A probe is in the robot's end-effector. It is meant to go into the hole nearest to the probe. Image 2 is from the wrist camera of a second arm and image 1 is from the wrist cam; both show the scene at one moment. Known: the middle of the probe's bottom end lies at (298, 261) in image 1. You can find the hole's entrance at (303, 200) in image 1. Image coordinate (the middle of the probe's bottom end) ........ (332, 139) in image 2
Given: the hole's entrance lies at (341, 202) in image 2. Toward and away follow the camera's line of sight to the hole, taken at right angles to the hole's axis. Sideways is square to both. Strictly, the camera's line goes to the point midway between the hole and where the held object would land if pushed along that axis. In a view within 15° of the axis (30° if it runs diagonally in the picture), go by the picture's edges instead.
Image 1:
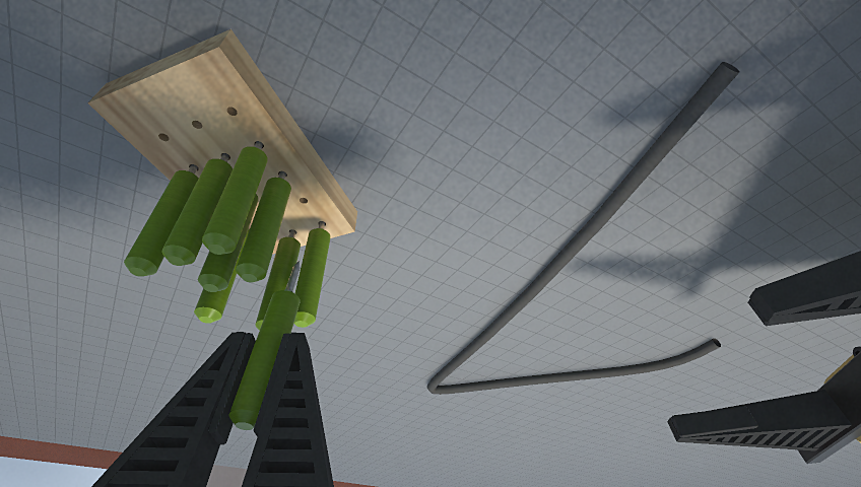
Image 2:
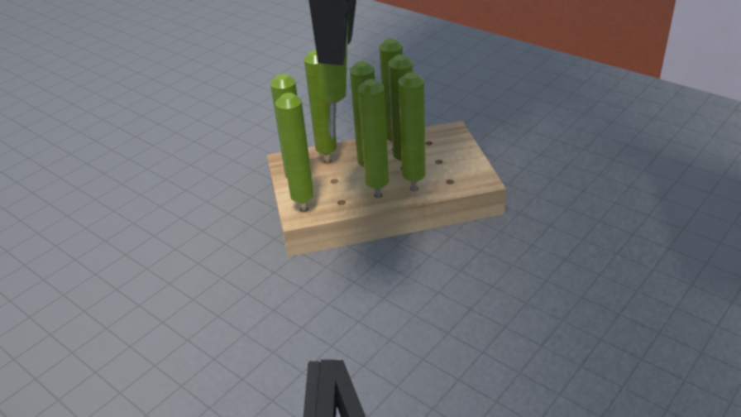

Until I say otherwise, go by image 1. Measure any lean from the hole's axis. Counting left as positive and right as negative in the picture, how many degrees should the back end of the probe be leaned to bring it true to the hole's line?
-4°
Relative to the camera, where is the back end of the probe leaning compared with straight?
Toward the camera
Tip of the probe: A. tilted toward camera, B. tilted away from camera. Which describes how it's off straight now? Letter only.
B
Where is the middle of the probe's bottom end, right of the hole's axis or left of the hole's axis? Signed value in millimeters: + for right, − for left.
3
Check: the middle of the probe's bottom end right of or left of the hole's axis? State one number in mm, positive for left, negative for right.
-3
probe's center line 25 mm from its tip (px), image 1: (276, 327)
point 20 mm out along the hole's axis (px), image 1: (292, 243)
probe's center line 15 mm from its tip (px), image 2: (332, 95)
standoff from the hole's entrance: 27 mm
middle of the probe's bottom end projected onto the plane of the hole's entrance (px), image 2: (339, 208)
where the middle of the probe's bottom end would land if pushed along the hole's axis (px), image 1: (313, 200)
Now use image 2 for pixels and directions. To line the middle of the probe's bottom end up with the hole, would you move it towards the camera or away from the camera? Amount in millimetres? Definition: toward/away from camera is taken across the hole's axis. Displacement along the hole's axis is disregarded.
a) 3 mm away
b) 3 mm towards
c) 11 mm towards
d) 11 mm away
a
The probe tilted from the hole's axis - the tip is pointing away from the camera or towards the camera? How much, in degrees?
0 degrees
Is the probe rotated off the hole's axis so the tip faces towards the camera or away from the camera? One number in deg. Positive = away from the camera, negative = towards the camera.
0
